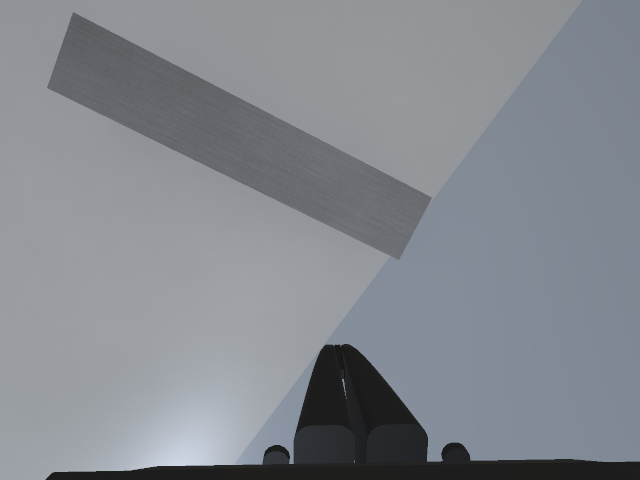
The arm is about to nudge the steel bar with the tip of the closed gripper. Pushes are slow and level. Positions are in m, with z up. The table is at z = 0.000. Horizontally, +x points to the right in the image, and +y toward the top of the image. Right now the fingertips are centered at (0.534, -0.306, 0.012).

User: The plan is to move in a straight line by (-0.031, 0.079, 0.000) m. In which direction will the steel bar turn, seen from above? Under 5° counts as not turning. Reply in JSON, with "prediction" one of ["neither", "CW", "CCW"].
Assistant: {"prediction": "CCW"}
